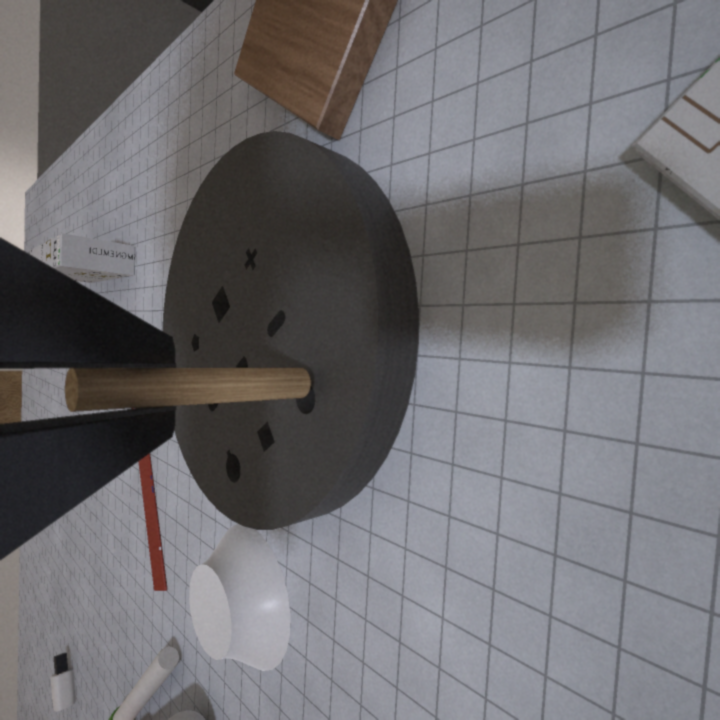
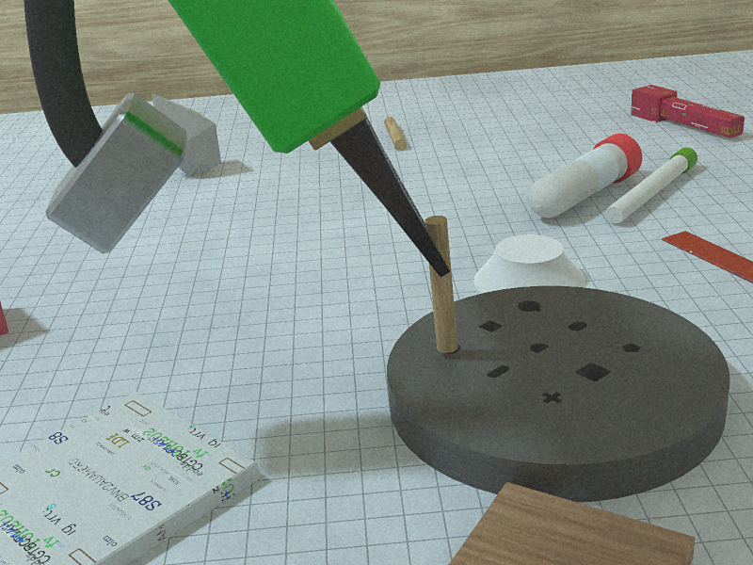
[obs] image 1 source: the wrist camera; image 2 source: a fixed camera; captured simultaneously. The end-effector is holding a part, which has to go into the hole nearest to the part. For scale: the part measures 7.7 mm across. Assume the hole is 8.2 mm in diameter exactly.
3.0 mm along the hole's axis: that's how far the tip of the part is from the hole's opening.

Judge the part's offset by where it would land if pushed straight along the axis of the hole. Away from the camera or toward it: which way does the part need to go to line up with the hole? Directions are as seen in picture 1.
away
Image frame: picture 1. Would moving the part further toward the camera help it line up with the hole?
No
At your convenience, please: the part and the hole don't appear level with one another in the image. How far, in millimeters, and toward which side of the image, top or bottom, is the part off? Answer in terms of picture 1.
Toward the top, 4.2 mm
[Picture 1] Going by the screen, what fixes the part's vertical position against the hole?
Bring it lower
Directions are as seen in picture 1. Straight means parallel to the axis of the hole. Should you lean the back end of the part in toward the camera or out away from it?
away
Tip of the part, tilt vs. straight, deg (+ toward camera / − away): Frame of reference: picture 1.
-2°
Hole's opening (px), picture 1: (305, 398)
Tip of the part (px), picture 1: (300, 382)
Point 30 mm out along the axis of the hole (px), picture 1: (195, 405)
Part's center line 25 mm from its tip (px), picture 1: (210, 385)
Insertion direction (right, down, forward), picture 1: [0.71, 0.00, 0.70]
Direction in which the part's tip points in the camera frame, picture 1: [0.68, 0.01, 0.73]
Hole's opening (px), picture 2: (450, 348)
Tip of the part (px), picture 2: (447, 347)
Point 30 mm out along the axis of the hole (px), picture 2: (447, 276)
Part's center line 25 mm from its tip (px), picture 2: (441, 287)
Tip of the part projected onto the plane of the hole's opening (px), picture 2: (447, 354)
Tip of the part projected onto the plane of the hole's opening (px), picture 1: (309, 382)
